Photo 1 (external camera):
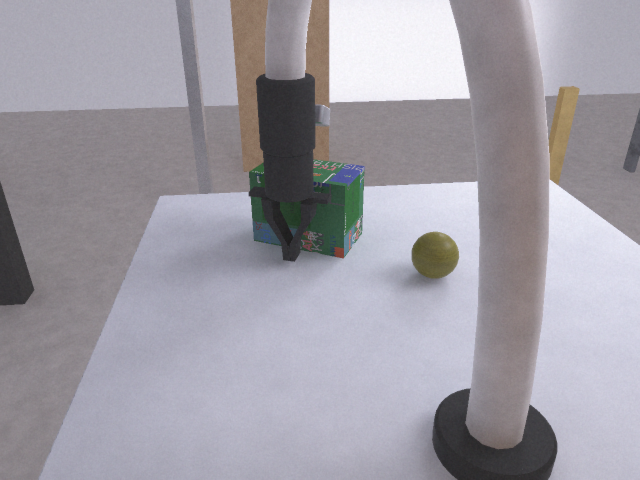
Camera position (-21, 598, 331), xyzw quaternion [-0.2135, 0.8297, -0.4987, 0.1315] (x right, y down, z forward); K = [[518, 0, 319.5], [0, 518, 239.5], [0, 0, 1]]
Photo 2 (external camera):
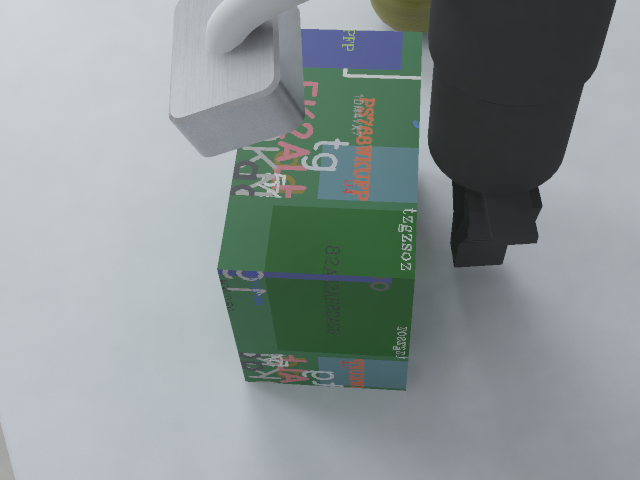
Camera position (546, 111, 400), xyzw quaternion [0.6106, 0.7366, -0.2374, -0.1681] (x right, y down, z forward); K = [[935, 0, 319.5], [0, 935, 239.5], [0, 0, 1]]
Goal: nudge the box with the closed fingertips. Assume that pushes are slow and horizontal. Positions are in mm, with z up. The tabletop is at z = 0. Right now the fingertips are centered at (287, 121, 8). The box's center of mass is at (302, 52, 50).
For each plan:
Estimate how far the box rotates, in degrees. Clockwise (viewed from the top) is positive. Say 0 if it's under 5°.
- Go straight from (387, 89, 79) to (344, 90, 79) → -12
